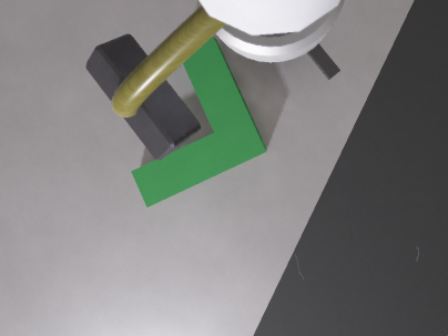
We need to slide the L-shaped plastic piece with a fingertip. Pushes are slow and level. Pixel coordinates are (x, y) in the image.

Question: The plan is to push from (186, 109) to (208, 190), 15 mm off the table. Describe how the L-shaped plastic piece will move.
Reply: It slides, and turns counterclockwise by about 15° (seen from above).
